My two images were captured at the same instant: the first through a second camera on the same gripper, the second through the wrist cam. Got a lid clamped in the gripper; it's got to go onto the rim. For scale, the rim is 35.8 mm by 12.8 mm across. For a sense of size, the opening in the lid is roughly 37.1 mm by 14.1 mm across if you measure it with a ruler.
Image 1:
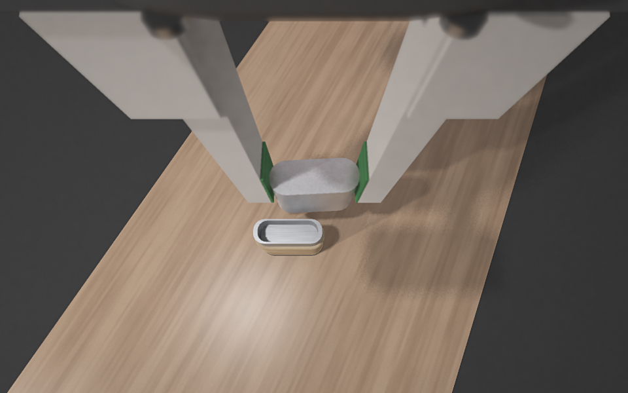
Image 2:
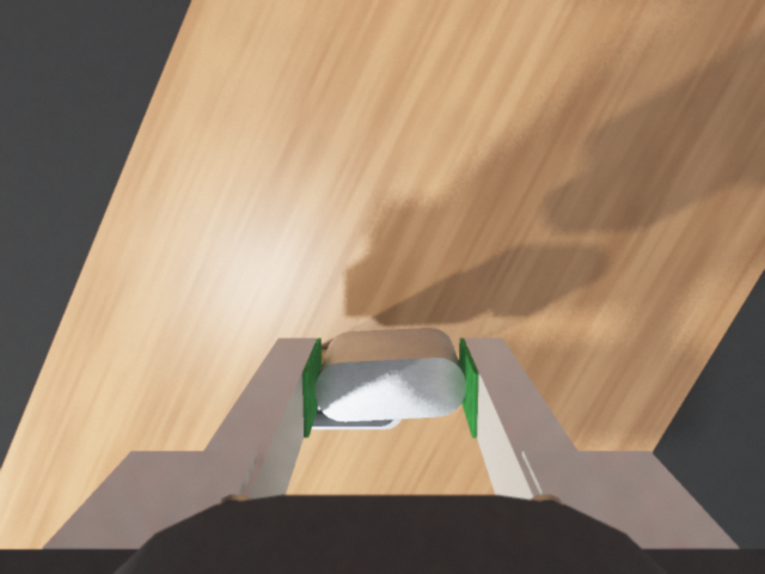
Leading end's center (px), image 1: (314, 197)
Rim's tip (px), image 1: (287, 231)
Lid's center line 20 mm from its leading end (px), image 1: (314, 184)
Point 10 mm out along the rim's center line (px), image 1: (285, 227)
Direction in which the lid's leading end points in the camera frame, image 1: [0.00, 0.30, 0.96]
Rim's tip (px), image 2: (346, 410)
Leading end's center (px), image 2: (390, 354)
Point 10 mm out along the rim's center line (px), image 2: (344, 423)
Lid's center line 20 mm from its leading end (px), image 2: (390, 376)
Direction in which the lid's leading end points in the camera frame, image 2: [0.00, -0.18, 0.98]
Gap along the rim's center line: 0.2 mm
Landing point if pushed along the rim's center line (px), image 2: (390, 354)
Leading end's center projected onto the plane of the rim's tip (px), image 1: (314, 197)

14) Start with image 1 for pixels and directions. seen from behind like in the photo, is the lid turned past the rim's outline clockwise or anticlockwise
anticlockwise

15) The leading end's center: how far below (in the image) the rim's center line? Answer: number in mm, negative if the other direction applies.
-18.2

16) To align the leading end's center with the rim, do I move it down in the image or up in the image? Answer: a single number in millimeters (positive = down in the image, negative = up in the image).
18.2

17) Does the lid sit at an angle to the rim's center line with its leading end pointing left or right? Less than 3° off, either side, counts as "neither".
neither

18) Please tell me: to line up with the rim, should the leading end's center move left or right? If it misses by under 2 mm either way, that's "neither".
Left

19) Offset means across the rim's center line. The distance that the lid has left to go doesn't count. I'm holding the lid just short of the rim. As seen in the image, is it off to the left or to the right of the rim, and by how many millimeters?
To the right, 13.9 mm

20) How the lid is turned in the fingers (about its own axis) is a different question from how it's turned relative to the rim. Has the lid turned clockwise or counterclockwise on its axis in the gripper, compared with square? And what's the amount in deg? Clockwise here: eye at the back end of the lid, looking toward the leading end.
3° counterclockwise
